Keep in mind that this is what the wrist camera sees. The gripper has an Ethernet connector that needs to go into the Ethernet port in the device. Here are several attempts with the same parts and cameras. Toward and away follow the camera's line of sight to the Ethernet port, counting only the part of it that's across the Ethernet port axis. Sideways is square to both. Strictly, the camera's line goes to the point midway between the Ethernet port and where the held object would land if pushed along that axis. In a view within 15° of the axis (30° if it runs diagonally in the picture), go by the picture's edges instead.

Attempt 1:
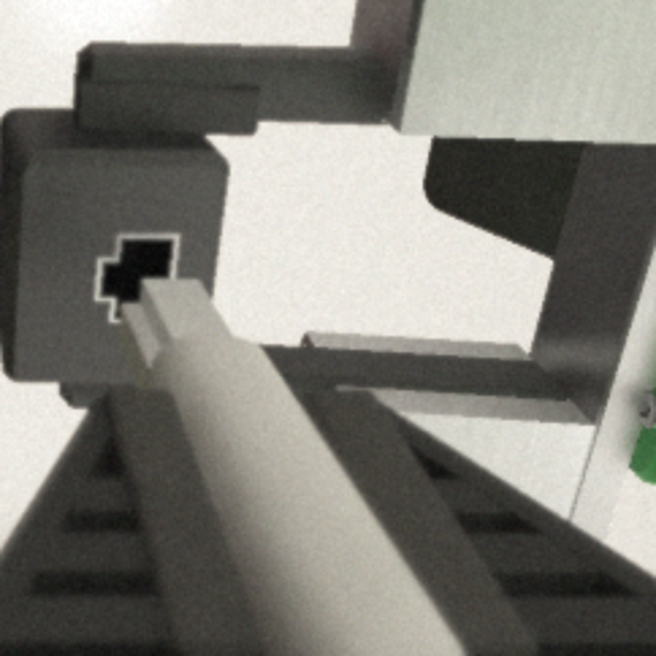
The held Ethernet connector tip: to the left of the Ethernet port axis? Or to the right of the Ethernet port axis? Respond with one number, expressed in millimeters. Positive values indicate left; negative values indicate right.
0.0
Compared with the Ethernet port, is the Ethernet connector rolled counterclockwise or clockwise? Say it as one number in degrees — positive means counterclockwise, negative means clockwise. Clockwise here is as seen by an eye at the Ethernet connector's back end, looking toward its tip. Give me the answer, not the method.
0
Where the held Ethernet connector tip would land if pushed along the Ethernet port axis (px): (143, 279)

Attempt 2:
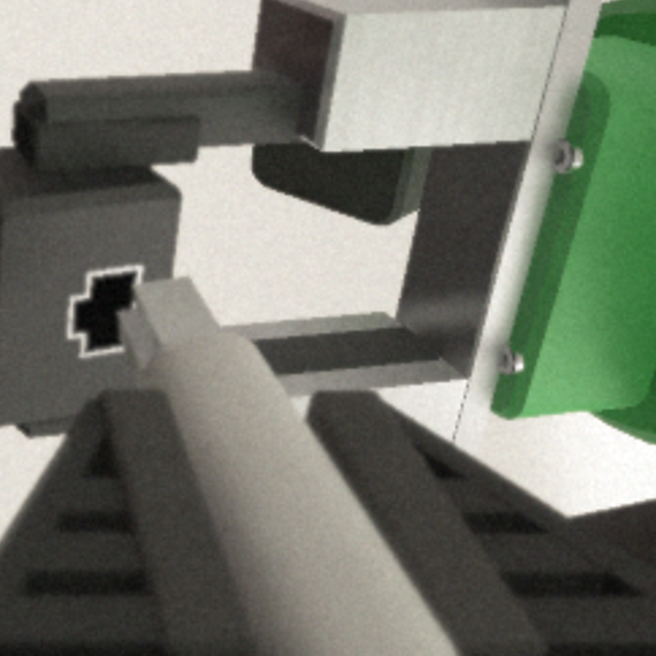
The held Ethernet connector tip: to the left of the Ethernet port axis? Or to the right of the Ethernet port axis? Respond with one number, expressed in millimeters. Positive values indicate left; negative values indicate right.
-4.1
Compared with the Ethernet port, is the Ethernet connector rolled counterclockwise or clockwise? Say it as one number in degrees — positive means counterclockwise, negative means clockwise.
11
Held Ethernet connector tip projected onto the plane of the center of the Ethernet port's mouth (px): (114, 272)

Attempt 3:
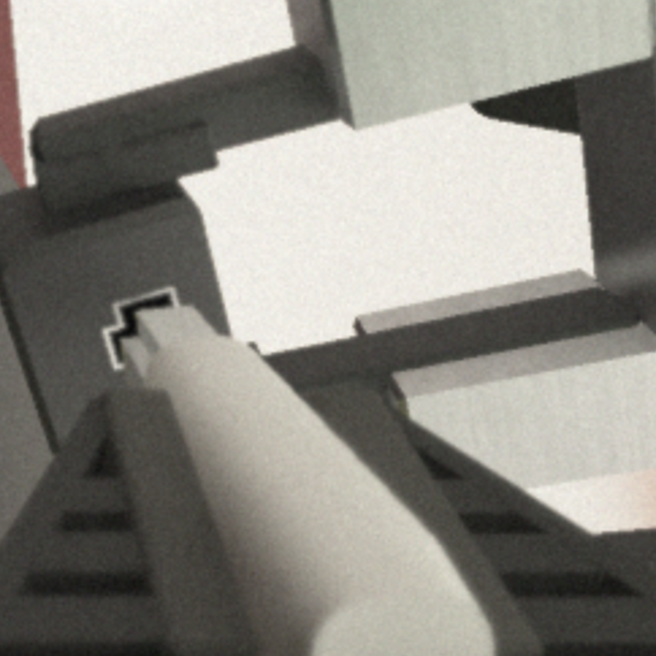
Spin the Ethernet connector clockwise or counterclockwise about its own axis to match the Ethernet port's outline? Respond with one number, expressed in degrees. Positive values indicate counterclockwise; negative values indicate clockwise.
11
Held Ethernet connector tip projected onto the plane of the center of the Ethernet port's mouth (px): (151, 319)
